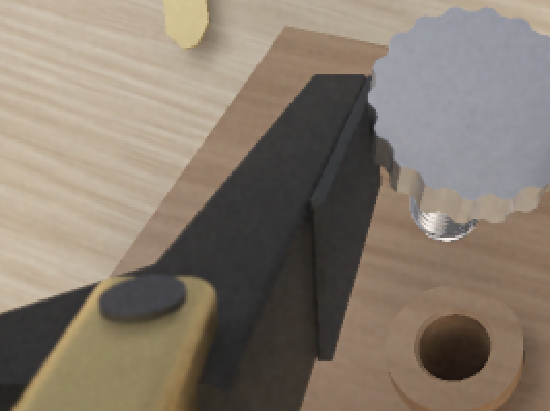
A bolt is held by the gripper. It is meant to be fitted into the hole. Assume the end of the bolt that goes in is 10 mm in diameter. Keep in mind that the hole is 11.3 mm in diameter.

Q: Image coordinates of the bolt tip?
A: (445, 208)

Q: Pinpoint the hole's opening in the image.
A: (454, 344)

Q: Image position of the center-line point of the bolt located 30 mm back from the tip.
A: (477, 105)

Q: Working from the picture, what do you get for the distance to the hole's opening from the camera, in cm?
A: 14.8 cm

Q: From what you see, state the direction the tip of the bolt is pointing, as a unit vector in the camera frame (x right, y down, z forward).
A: [-0.15, 0.51, 0.85]

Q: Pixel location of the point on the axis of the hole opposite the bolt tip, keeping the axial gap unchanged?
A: (442, 242)

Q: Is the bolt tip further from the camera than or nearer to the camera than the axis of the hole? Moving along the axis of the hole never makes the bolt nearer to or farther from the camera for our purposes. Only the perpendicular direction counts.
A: further

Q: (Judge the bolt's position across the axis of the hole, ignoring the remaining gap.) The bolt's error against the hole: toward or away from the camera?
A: Away

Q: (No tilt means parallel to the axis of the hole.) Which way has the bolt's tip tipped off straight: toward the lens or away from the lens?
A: Away from the lens, by 16°.

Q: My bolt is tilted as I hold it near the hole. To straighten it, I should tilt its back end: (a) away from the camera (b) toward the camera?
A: a

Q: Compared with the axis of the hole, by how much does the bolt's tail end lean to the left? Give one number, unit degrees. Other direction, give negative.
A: -9

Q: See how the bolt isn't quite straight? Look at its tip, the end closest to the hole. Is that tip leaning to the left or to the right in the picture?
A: Left
